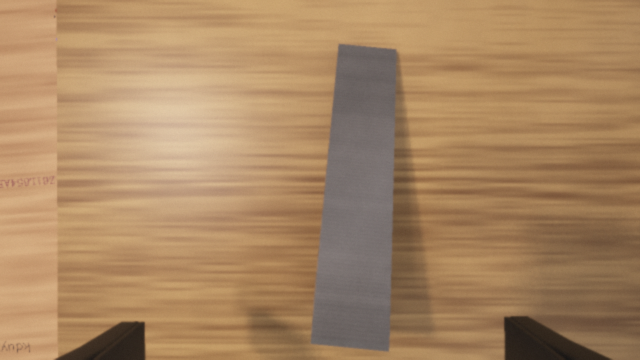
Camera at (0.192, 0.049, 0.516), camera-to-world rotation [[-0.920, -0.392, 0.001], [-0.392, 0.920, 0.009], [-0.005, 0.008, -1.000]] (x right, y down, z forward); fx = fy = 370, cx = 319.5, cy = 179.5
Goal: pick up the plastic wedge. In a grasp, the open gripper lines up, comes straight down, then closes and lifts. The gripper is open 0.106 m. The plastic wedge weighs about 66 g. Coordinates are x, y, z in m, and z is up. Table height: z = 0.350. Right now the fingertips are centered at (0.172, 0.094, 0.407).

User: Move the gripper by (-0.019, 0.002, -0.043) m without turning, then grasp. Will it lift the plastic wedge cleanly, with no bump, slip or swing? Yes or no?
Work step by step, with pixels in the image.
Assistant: Open fingertips: (235, 321) and (492, 317)
Their height above the table: 0.014 m
Way in: clear.
The fingers overlap it by 0.032 m from their tips.
Width at the pads: 0.025 m
Once gripped, the pads press on it head-on.
Weight: about 66 g
Center of mass: (353, 215), 0.039 m horizontally from the middle of where it's gripped
The pads can hold that.
Answer: Yes
